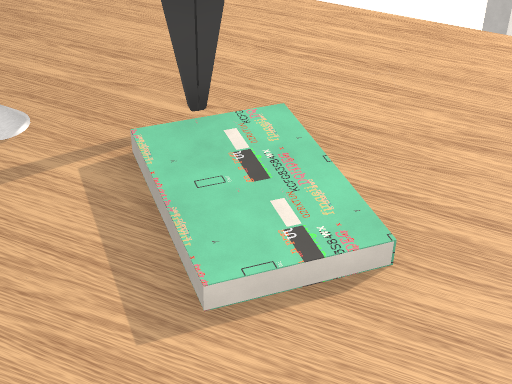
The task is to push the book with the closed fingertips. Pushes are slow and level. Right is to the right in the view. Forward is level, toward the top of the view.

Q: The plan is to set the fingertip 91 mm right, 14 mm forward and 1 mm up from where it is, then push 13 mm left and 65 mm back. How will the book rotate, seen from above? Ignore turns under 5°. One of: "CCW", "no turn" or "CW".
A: CCW
